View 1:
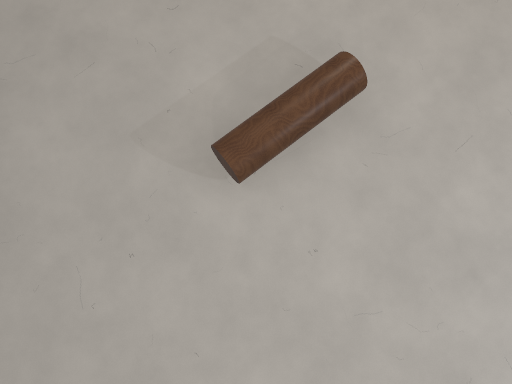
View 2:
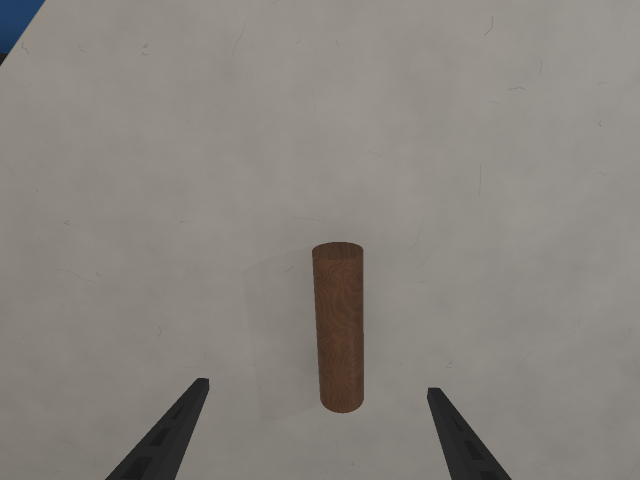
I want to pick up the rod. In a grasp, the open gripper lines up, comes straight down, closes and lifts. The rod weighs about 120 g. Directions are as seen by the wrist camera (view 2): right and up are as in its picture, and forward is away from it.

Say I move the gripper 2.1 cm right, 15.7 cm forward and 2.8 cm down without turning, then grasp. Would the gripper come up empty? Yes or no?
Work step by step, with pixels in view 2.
Open fingertips: (295, 338) and (394, 342)
Their height above the table: 3.9 cm
Way in: clear.
The fingers overlap it by 0.2 cm from their tips.
They meet a corner or a slope.
That's too steep for friction to hold.
Answer: Yes

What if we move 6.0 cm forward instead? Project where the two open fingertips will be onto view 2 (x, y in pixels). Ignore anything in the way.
(244, 338) and (393, 344)

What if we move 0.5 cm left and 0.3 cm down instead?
(194, 392) and (413, 401)

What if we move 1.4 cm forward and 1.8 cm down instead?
(220, 413) and (416, 421)

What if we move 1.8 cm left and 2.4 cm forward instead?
(185, 360) and (368, 368)

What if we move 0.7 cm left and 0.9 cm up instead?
(191, 360) and (409, 369)
